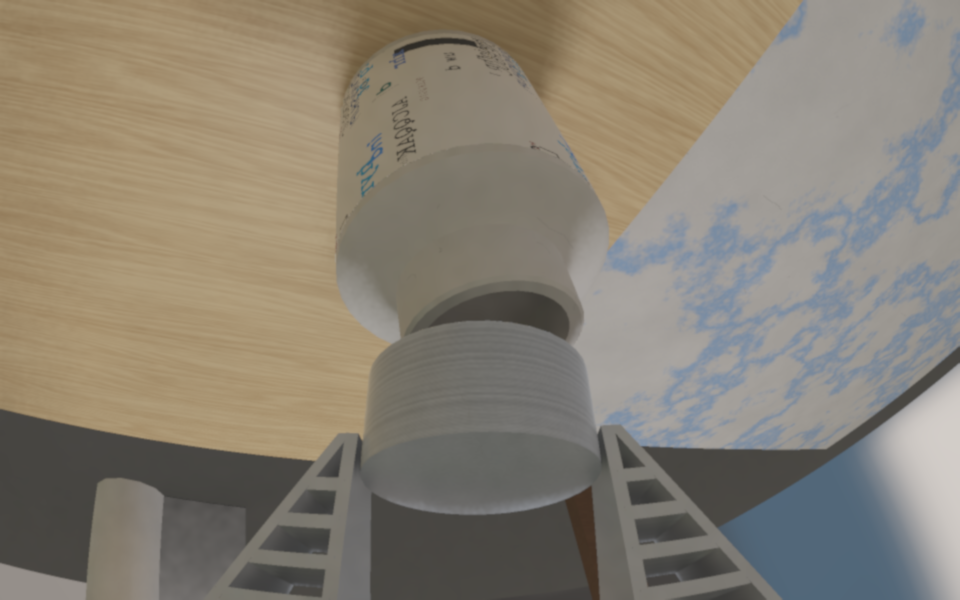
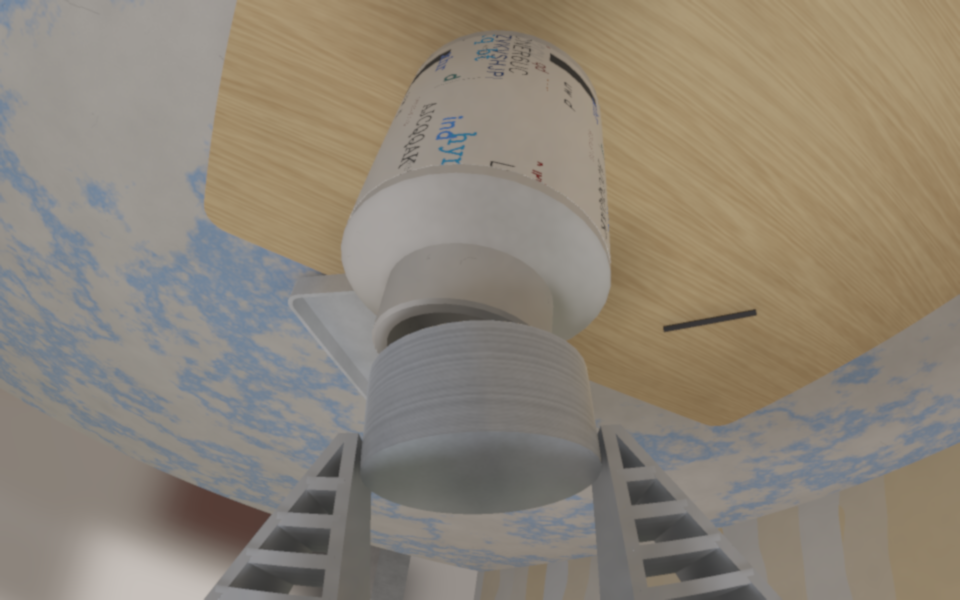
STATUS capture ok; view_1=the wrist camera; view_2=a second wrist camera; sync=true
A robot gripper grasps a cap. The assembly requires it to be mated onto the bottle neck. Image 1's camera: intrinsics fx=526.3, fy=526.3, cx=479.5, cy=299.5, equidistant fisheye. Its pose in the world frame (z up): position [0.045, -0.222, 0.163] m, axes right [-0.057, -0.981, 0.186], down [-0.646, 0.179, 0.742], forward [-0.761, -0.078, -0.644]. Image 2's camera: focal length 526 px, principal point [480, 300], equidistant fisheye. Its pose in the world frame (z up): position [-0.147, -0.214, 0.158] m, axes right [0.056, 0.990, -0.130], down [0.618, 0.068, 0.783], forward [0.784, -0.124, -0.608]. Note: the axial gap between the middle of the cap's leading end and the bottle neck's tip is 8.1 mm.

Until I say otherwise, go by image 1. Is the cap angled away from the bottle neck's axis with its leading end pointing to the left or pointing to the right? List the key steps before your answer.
Leading end at [478, 385]
20 mm back along its center line: [481, 474]
If it were straight, that would be at [497, 471]
The difference has a component of 16.7 px to the left
At about 5.22 px/mm, that's 16.7 / 5.22 = 3.2 mm
Its rear end leans asin(3.2 / 20) = 9° that way, so its leading end points to the right
=> right
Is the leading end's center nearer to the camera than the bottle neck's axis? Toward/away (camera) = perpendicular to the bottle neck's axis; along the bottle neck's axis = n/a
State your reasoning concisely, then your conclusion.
Image 1: leading end at [478, 385], bottle neck at [495, 343]
Image 2: leading end at [478, 385], bottle neck at [459, 357]
Let g be the gap along the axis, d the offset away from image 1's camera, and s the offset to the right in image 1
s ≈ -5.8 mm
In image 1 it looks 7.7 mm out along the axis: 0.82 g + 0.58 d + 0.02 s = 7.7
In image 2 it looks 5.1 mm out along the axis: 0.86 g - 0.5 d + 0.13 s = 5.1
Solving: g = 8.0 mm, d = 2.1 mm
=> no
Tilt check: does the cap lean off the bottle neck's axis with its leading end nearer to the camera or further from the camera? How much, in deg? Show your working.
Leading end at [478, 385]
20 mm back along its center line: [481, 474]
If it were straight, that would be at [497, 471]
The difference has a component of 0.2 px further from the camera
At about 1.9 px/mm, that's 0.2 / 1.9 = 0.1 mm
Its rear end leans asin(0.1 / 20) = 0° that way
=> 0 degrees
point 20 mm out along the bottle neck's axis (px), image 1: [516, 423]
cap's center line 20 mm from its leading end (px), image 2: [481, 474]
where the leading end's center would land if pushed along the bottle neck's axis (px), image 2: [483, 352]
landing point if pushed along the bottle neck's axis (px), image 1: [471, 354]
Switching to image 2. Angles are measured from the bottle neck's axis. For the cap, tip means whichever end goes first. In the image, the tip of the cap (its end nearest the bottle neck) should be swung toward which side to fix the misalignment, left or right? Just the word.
right
